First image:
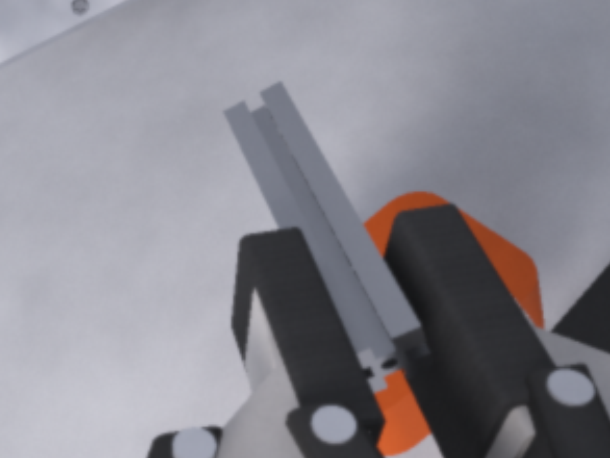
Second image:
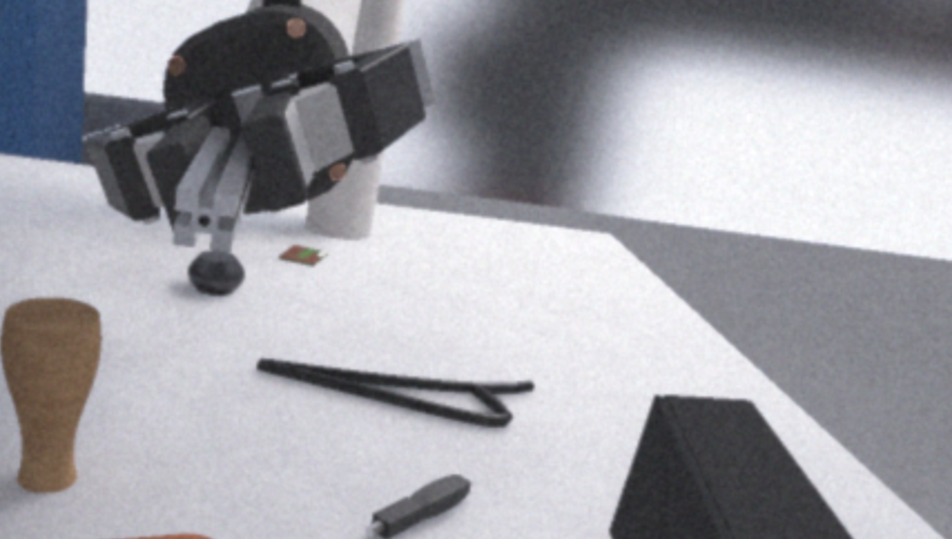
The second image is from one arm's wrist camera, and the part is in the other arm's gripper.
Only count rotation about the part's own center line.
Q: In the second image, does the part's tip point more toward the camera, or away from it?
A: Toward
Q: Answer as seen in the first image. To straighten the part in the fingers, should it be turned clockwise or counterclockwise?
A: Clockwise
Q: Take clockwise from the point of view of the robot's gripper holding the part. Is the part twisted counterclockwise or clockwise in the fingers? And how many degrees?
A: Counterclockwise, 24 degrees
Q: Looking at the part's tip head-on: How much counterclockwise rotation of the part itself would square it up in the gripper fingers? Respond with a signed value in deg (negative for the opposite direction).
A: +24
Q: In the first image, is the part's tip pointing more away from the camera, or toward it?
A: Away
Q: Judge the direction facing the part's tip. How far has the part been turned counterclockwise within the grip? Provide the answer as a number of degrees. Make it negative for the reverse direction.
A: -24
